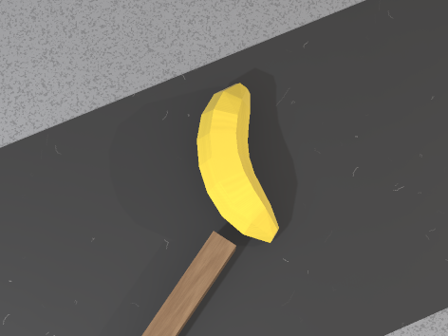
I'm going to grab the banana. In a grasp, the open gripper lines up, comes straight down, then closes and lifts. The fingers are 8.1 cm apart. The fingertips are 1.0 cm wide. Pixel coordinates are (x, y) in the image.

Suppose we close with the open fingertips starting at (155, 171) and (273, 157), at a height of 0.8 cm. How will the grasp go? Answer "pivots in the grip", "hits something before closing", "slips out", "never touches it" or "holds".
holds
